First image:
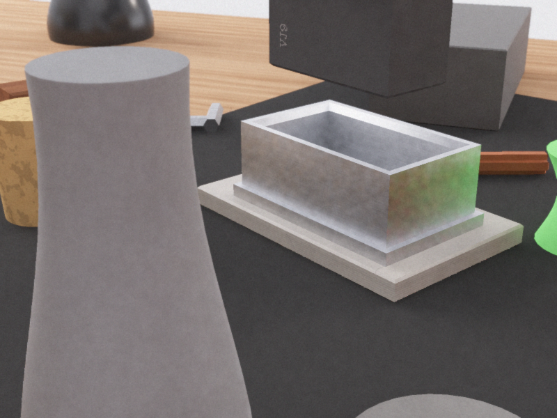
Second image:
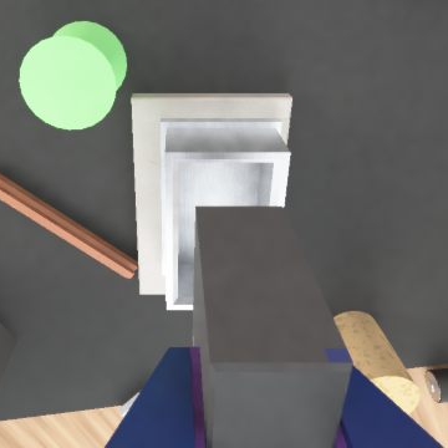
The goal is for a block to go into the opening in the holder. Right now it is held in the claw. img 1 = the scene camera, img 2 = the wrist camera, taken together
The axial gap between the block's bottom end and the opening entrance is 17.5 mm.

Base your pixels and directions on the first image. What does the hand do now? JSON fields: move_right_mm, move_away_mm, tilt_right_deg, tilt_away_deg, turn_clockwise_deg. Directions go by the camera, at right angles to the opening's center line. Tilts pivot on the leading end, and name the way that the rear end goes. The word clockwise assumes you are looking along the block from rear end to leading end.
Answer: {"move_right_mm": 1.2, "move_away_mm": 0.7, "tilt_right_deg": 0, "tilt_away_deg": 1, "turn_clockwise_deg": 0}
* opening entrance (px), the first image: [355, 132]
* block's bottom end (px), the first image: [353, 75]
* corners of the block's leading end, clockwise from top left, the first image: [273, 66], [326, 55], [441, 84], [387, 98]
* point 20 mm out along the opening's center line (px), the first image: [358, 66]
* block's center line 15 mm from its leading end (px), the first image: [355, 22]
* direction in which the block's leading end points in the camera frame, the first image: [0.00, 0.92, 0.40]
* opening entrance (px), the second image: [223, 238]
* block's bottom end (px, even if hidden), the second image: [233, 274]
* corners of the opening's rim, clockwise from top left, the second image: [178, 165], [275, 165], [260, 301], [178, 301]
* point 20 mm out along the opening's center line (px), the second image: [230, 279]
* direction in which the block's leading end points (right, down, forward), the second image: [0.00, -0.40, 0.92]
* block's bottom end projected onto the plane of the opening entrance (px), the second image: [226, 239]
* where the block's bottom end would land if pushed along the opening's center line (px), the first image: [351, 133]
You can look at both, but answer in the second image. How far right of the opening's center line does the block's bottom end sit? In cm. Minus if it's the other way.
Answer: 0.12
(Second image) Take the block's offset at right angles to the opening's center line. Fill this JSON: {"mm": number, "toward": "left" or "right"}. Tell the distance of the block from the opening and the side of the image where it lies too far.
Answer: {"mm": 1.2, "toward": "right"}
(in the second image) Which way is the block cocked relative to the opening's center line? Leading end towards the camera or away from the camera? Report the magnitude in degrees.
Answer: 0 deg
